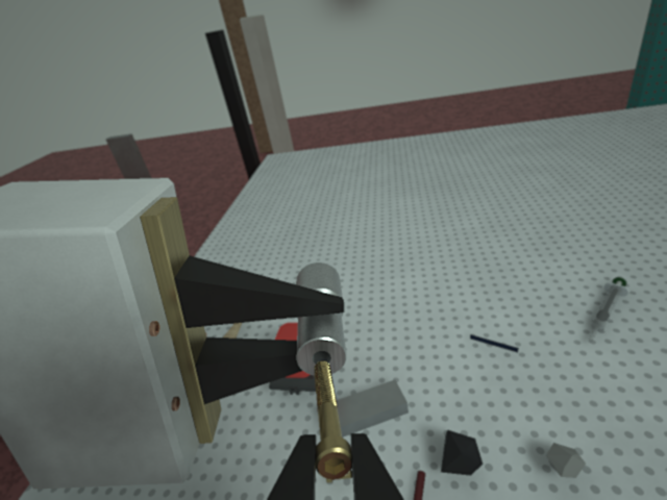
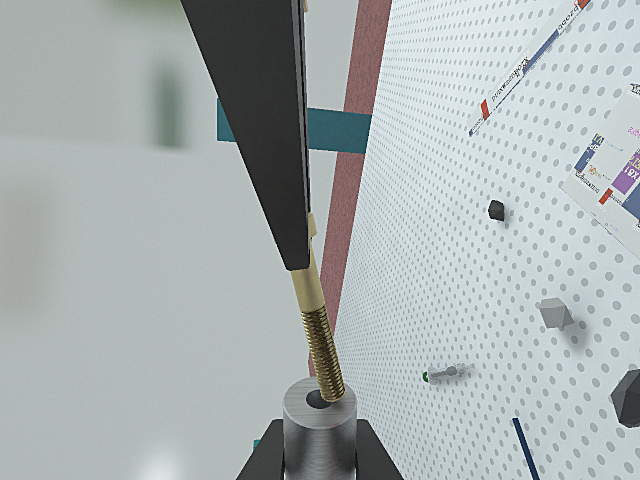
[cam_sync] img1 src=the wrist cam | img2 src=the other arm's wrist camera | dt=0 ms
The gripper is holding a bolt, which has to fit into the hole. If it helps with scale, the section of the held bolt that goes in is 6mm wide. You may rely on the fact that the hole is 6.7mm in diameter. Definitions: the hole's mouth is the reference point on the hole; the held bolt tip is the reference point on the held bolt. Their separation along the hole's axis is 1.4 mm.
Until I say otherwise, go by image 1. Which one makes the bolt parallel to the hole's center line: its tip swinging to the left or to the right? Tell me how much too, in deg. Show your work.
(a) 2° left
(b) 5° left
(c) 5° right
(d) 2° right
Tip at (322, 368)
30 mm back along its center line: (329, 427)
If it were straight, that would be at (325, 445)
The difference has a component of 4.8 px to the right
At about 3.6 px/mm, that's 4.8 / 3.6 = 1.3 mm
Its tail end leans asin(1.3 / 30) = 2° that way, so its tip points to the left
Answer: d

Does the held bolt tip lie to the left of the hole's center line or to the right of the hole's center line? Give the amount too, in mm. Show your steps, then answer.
Tip at (322, 368), hole at (321, 358)
Gap along the axis ≈ 1.4 mm
Pushed straight in, it lands at (322, 365)
Its miss has a component of 0.1 px to the right
Scale that way ≈ 2.84 px/mm
Offset = 0.1 / 2.84 = 0.0 mm
Answer: 0.0 mm

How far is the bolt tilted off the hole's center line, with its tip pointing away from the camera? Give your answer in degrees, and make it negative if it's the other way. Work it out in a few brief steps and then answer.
If it were straight, the bolt would be seen about 44° from end-on
It's seen about 32° from end-on
Its tail end leans 44 - 32 = 12° nearer to the camera, so its tip points further from the camera
Answer: 12

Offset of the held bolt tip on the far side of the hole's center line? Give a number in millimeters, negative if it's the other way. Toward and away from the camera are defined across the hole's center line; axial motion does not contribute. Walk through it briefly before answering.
Image 1: tip at (322, 368), hole at (321, 358)
Image 2: tip at (333, 393), hole at (319, 398)
Let g be the gap along the axis, d the offset away from image 1's camera, and s the offset to the right in image 1
s ≈ 0.0 mm
In image 1 it looks 3.3 mm out along the axis: 0.67 g + 0.74 d = 3.3
In image 2 it looks 3.2 mm across the axis (right is positive): 1.0 d = 3.2
Solving: g = 1.4 mm, d = 3.2 mm
Answer: 3.2
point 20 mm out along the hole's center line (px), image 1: (323, 404)
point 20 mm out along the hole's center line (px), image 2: (319, 323)
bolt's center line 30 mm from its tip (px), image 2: (305, 276)
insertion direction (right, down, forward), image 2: [0.00, 0.96, 0.28]
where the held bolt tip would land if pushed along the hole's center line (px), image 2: (333, 398)

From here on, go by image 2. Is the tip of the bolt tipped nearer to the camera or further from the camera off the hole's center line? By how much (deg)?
nearer, 2°
